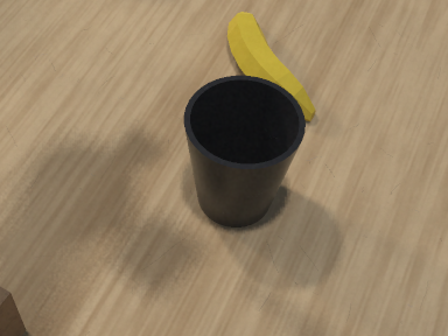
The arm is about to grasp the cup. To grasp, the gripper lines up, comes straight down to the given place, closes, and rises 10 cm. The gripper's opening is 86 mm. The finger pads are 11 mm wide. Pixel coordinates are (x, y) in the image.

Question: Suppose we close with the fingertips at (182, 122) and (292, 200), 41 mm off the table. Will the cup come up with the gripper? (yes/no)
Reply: yes
